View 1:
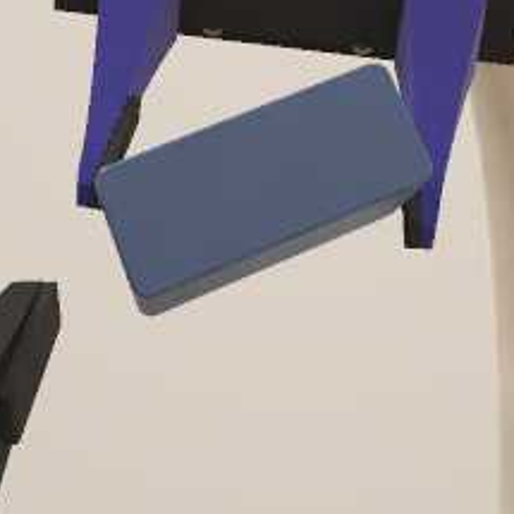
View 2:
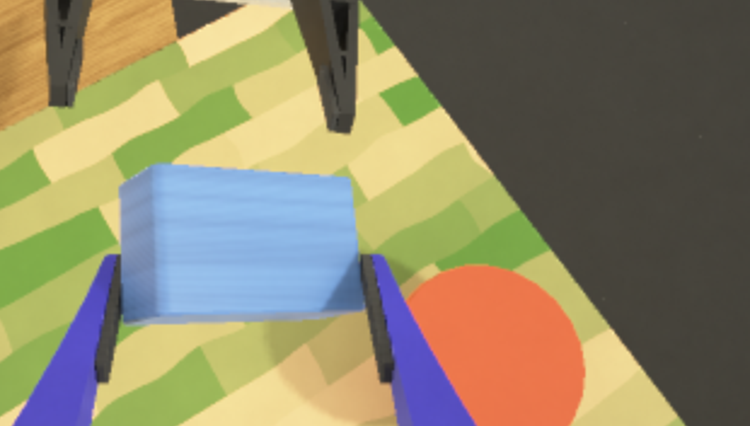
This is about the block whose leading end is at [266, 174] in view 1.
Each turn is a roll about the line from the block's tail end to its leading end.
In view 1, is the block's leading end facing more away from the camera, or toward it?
Toward
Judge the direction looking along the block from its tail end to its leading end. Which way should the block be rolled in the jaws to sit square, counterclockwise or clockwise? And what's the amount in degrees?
Counterclockwise, 30°
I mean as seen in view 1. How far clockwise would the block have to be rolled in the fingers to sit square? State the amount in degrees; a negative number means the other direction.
30
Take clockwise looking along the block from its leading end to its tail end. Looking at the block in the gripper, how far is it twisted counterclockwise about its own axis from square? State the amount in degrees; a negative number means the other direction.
30
